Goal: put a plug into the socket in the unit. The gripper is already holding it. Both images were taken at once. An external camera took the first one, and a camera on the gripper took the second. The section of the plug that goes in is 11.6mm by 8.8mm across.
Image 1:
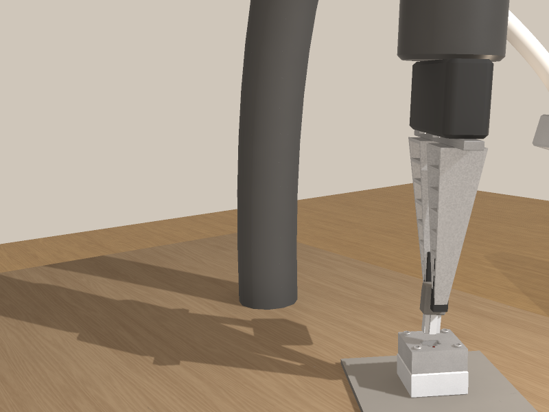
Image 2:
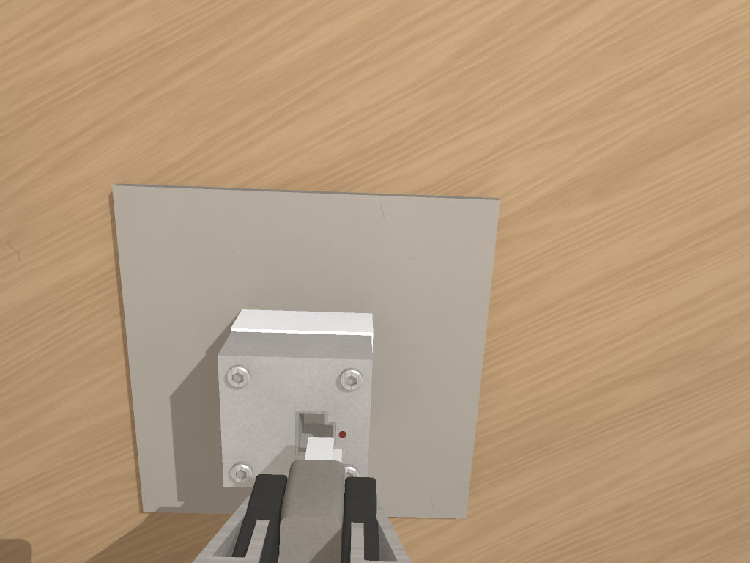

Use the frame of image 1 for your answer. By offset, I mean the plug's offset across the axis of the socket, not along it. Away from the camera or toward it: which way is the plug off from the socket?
toward
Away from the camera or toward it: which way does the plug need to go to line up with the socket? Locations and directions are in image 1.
away
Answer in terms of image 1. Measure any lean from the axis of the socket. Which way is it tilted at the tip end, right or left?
left
